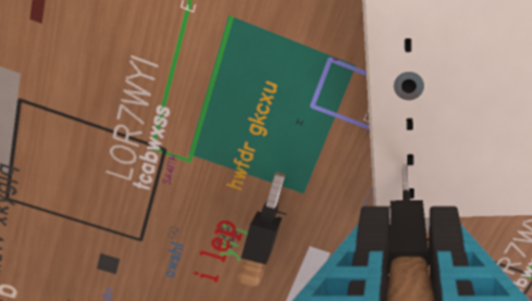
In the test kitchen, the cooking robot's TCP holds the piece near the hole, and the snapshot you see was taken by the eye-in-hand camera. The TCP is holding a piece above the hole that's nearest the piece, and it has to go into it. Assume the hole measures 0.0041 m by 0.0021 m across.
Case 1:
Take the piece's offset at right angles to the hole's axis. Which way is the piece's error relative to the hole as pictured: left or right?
Left

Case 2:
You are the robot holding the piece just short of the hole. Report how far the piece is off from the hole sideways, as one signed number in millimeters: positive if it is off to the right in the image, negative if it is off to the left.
-1.8 mm

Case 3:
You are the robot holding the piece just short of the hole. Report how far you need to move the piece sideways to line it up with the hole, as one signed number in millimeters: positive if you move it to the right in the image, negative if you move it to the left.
+1.8 mm

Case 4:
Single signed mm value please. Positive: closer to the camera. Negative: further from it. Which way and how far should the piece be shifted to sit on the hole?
3.2

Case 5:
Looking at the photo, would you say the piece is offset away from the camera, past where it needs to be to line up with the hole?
Yes

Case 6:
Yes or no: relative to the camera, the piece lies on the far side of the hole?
Yes
